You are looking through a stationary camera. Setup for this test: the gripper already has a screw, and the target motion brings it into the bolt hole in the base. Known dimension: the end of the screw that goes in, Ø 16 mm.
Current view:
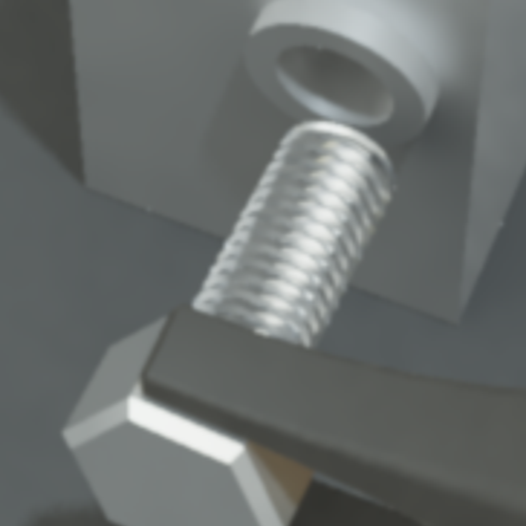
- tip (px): [340, 162]
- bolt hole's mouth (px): [334, 85]
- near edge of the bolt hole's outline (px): [347, 56]
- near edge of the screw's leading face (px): [356, 131]
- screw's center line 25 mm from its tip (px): [266, 304]
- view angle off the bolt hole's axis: 60°
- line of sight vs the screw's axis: 52°
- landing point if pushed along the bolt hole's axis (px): [372, 93]
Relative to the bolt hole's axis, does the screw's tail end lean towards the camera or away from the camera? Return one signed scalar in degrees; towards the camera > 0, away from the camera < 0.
10
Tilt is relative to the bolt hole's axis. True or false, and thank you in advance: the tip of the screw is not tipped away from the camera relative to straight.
False
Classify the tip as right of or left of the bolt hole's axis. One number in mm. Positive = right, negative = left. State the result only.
5.0
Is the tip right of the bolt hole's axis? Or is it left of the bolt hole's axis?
right
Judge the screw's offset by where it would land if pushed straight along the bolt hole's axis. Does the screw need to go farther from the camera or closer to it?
Farther from the camera, by 2.5 mm.
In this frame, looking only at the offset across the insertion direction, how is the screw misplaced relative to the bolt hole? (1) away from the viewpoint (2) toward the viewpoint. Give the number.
2
